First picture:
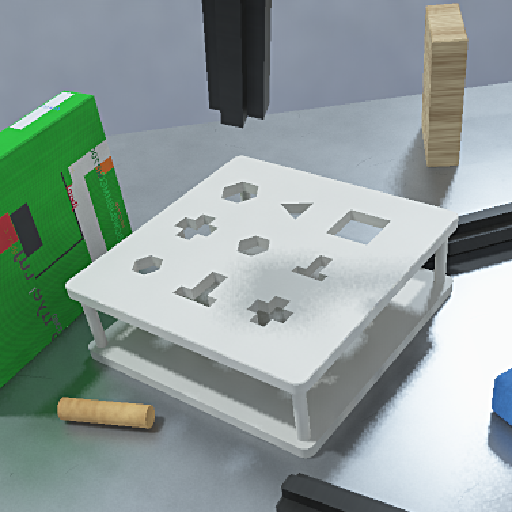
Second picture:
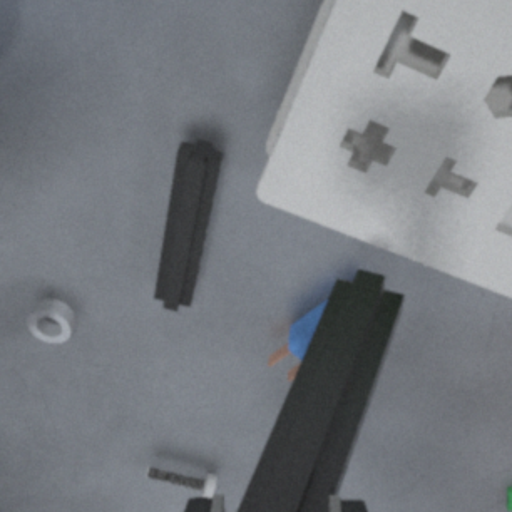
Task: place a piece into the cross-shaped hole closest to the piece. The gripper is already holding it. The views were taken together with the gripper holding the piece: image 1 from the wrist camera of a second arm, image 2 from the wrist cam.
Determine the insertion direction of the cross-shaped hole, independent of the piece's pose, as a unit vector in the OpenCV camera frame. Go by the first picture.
[0.10, 0.69, 0.72]
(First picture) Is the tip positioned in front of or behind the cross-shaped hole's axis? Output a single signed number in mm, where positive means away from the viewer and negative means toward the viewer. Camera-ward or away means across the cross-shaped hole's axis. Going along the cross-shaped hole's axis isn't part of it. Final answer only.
+1
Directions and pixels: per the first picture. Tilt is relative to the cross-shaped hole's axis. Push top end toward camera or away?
away
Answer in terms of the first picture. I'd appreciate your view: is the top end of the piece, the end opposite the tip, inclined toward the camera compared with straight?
Yes
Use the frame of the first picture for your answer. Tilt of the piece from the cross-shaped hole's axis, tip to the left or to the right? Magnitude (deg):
Left, 5°
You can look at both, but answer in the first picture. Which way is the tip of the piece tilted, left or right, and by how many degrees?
Left, 5 degrees
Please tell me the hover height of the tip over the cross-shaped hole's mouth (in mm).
75 mm
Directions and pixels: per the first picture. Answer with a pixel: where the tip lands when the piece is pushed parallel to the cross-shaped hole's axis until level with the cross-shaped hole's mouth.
[268, 310]
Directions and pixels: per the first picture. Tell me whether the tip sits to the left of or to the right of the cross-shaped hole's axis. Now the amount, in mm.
Left, 1 mm
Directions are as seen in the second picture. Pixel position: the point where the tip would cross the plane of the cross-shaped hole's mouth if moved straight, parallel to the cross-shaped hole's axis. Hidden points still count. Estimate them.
[369, 145]
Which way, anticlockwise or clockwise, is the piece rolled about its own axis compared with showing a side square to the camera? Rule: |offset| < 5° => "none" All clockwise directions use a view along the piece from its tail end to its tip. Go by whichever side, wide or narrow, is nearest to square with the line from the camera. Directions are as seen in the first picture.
Clockwise
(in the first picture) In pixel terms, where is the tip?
[239, 109]
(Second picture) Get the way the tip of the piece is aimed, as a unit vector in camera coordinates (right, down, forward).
[0.35, -0.78, 0.52]
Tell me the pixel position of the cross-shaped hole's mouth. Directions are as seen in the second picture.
[367, 147]
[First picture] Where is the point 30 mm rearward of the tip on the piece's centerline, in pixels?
[237, 16]
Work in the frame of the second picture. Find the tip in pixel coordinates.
[370, 292]
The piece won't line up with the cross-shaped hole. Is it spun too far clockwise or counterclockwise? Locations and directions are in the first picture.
It's spun 21° too far counterclockwise.
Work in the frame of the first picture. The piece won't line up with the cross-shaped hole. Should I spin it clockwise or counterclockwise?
Spin it 21° clockwise.
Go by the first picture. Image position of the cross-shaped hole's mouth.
[270, 311]
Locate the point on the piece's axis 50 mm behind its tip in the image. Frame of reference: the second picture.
[301, 471]
